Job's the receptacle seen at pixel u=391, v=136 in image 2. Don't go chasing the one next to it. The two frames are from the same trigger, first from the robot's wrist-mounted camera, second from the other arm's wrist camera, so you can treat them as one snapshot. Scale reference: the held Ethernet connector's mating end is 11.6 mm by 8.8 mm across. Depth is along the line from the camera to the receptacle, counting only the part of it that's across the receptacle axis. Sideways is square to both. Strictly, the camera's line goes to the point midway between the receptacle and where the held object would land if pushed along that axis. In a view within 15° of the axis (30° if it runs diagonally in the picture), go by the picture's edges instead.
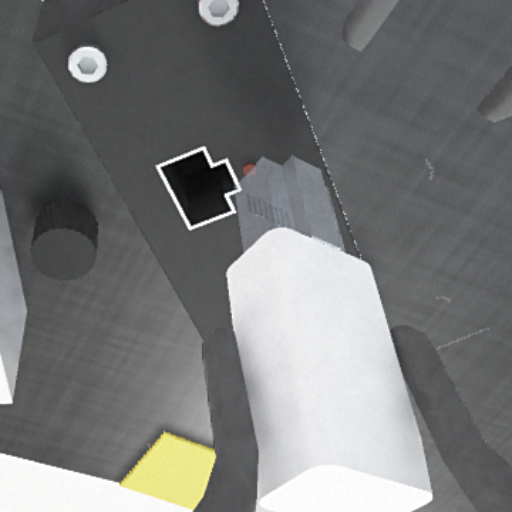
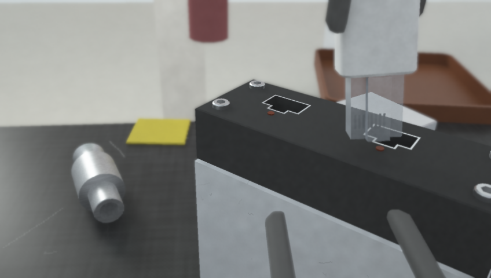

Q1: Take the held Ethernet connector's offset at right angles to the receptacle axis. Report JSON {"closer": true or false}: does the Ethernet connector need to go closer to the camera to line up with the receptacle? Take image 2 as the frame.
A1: {"closer": false}
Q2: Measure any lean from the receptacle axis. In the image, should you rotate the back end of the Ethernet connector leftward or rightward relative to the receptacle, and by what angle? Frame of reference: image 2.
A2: Rightward, 9°
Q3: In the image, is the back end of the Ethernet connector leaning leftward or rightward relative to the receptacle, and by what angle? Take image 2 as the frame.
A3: Leftward, 9°
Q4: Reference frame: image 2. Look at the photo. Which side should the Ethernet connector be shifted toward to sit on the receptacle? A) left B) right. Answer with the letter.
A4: B
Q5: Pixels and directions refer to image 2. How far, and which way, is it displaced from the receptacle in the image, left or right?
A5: 4.5 mm left
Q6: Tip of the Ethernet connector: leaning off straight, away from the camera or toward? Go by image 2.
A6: Toward
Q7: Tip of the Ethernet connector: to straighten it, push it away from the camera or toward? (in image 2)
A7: Away
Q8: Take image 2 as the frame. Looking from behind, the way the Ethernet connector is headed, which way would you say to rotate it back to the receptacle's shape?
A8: Clockwise.
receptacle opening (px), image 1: (196, 189)
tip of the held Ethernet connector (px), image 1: (281, 186)
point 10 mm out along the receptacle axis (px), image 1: (202, 228)
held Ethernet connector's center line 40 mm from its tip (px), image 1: (336, 454)
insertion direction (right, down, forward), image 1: [-0.03, -0.55, 0.83]
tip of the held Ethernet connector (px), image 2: (372, 134)
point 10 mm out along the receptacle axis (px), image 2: (398, 101)
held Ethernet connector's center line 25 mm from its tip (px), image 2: (374, 26)
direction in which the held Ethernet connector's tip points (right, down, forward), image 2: [0.08, 0.94, 0.32]
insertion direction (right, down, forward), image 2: [-0.02, 0.87, 0.49]
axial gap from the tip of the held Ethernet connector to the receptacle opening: 5.3 mm
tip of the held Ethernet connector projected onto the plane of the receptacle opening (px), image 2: (369, 153)
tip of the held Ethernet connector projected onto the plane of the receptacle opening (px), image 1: (274, 166)
